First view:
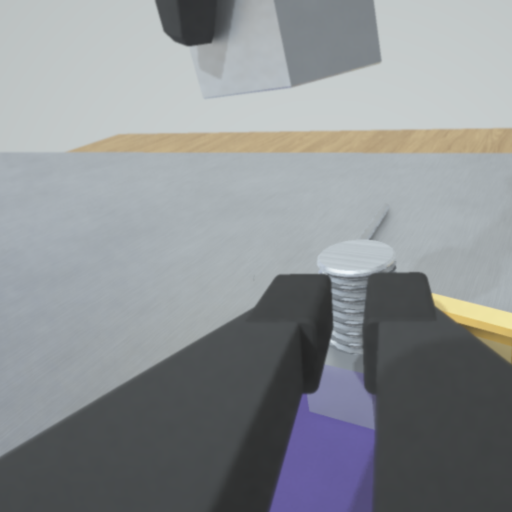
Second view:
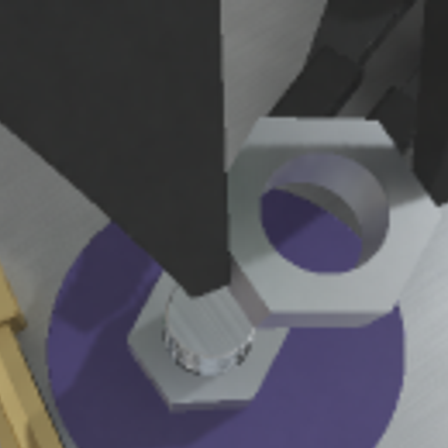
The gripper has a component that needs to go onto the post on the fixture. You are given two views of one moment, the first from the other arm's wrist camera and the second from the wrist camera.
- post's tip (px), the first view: (356, 254)
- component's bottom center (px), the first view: (292, 76)
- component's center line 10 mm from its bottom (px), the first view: (281, 19)
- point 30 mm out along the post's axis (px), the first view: (345, 129)
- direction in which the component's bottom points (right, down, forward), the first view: [0.18, 0.88, 0.44]
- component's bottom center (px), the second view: (303, 237)
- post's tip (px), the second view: (212, 313)
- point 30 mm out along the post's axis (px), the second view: (219, 279)
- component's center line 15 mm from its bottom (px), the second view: (322, 215)
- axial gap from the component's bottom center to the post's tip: 43.2 mm
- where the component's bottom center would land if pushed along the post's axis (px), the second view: (277, 293)
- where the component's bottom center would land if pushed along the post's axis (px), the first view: (316, 277)
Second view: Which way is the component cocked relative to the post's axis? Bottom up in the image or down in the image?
up
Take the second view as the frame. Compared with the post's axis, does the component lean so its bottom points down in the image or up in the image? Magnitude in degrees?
up, 2 deg
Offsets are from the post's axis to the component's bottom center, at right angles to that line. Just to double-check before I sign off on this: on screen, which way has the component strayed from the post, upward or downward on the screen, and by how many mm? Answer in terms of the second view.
Upward, 4.7 mm
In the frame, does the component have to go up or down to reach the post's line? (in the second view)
It has to go down in the frame.
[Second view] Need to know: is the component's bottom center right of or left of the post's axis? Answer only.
right
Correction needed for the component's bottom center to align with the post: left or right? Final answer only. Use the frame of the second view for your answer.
left
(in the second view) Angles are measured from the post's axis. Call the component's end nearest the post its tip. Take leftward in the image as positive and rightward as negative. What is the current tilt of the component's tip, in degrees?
4°
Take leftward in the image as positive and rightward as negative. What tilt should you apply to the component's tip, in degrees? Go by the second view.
-4°
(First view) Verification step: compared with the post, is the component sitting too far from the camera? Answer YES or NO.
NO
